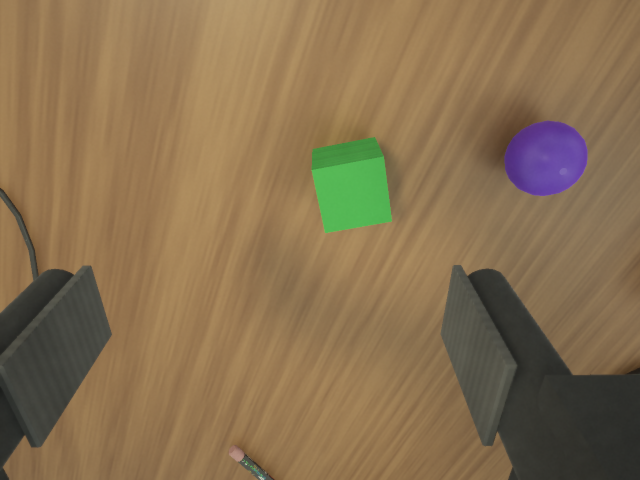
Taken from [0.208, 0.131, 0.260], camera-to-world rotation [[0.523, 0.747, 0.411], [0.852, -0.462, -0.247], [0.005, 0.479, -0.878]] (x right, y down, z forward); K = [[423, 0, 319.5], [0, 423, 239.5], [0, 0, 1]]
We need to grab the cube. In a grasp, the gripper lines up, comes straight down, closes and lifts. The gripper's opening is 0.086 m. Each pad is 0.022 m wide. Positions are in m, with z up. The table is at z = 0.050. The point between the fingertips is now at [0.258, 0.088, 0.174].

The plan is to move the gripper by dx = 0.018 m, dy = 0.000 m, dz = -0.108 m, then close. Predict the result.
It's held firmly, and lifts cleanly.

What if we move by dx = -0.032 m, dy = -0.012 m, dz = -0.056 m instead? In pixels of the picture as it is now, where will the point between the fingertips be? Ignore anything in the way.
[207, 151]

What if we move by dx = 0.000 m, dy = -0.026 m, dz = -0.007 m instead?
[201, 324]

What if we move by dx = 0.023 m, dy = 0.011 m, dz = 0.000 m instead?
[358, 342]

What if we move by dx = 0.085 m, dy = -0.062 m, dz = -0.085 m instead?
[282, 361]

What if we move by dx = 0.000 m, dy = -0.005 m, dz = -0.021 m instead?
[267, 264]

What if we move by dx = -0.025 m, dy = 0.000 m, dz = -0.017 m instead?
[227, 196]

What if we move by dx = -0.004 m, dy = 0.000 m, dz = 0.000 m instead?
[264, 288]

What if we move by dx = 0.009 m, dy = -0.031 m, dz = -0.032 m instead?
[222, 302]
